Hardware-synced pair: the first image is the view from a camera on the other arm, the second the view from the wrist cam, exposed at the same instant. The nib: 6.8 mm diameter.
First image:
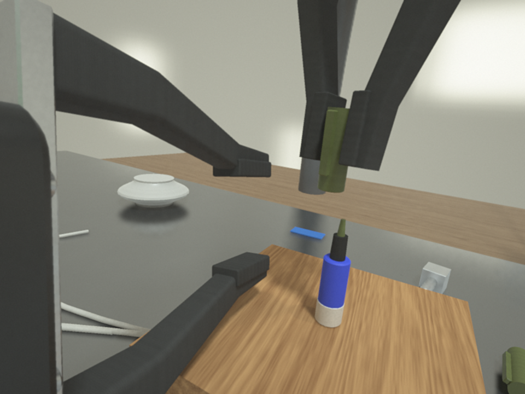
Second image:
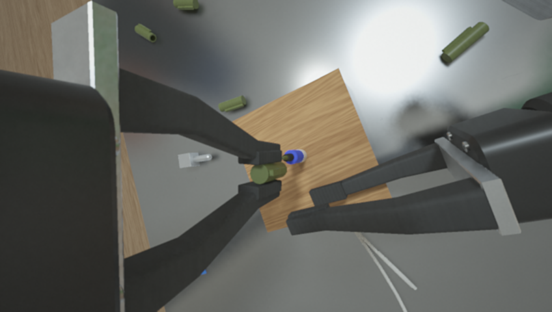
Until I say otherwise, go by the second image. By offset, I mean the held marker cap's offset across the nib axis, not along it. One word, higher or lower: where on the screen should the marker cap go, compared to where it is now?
higher

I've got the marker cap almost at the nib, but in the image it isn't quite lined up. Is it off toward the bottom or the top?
bottom
